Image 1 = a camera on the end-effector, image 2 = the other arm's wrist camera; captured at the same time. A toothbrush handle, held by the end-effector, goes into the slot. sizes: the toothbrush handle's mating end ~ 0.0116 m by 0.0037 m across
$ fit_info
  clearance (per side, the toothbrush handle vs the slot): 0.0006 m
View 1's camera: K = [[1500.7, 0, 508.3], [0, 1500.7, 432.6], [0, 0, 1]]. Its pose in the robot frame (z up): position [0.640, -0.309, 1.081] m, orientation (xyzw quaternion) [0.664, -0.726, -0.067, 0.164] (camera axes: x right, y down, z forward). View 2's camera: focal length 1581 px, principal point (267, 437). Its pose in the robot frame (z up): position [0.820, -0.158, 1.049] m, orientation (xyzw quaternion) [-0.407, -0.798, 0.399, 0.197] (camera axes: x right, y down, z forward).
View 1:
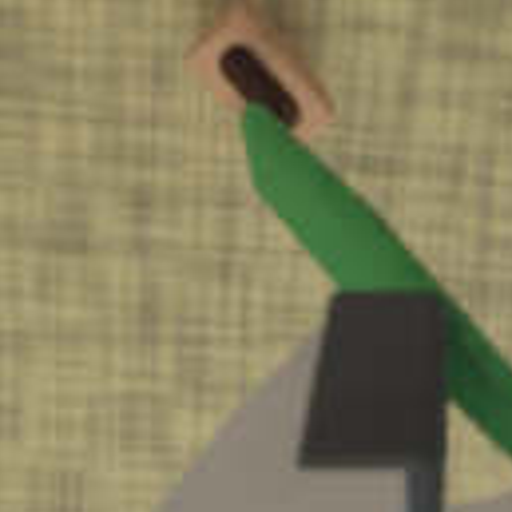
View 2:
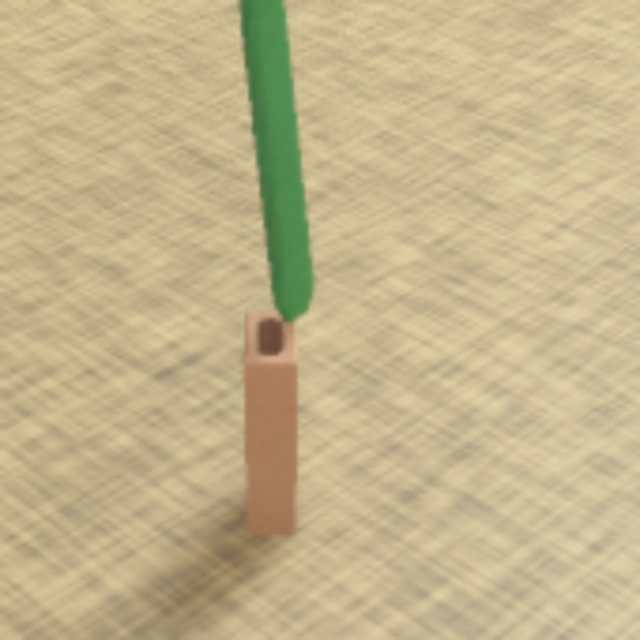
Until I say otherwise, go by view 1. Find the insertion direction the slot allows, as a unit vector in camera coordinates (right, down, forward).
[-0.15, -0.32, 0.94]
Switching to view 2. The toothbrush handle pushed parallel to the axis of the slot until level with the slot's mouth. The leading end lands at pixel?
(296, 324)
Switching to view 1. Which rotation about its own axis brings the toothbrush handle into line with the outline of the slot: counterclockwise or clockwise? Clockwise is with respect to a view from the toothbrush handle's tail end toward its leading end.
counterclockwise
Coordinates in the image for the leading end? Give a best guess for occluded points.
(253, 142)
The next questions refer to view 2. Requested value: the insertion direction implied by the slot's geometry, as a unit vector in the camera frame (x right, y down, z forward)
[0.01, 0.80, 0.60]
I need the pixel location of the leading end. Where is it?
(296, 315)
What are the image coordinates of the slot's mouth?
(270, 336)
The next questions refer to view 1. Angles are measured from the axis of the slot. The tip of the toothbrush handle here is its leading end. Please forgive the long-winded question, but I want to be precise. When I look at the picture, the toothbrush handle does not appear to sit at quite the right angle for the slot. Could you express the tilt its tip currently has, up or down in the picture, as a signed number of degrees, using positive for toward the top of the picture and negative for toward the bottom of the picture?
+5°
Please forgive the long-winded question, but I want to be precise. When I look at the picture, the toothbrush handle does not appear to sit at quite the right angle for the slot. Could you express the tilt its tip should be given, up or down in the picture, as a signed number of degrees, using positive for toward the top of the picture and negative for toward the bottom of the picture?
-5°
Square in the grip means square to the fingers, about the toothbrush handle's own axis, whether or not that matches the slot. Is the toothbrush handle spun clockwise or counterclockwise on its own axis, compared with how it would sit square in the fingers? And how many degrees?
counterclockwise, 7°
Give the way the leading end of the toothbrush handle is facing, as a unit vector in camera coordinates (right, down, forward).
[-0.35, -0.38, 0.85]
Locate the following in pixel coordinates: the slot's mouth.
(260, 89)
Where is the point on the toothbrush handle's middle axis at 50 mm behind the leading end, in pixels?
(359, 254)
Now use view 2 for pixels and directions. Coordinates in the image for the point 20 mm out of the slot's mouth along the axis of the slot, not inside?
(269, 244)
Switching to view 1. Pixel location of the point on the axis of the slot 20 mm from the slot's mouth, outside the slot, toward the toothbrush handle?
(259, 106)
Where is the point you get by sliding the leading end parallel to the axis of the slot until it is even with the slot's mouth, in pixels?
(254, 140)
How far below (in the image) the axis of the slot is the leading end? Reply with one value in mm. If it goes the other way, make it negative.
6
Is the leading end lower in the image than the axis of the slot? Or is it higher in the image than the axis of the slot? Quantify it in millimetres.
lower, 6 mm
